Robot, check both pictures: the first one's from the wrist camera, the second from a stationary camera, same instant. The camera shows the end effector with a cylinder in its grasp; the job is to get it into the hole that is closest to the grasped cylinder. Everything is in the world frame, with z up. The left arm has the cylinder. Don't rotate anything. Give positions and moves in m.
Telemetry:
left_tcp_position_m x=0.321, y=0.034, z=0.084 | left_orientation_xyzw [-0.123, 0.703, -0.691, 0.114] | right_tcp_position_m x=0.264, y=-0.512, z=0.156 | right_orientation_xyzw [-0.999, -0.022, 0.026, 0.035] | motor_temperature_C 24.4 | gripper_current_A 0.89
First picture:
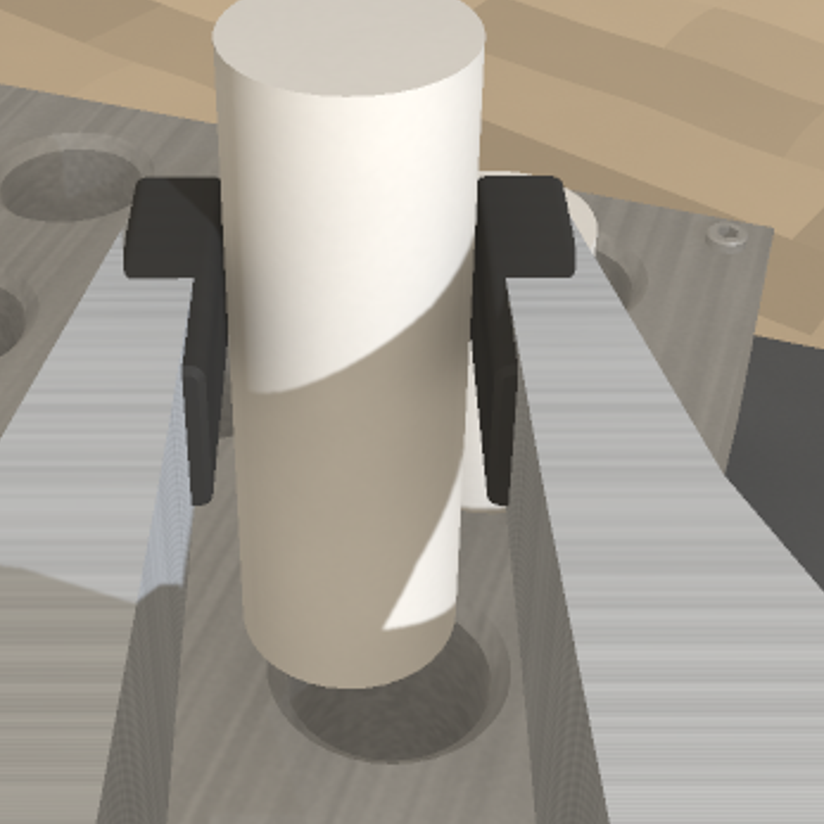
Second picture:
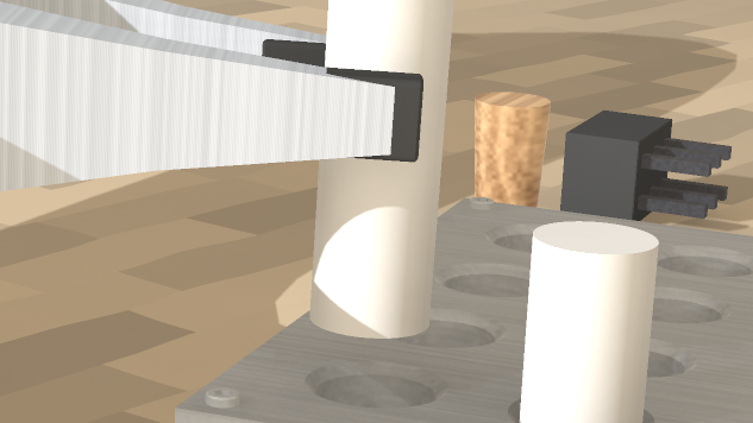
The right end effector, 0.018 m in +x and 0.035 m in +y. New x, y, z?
x=0.282, y=-0.477, z=0.156
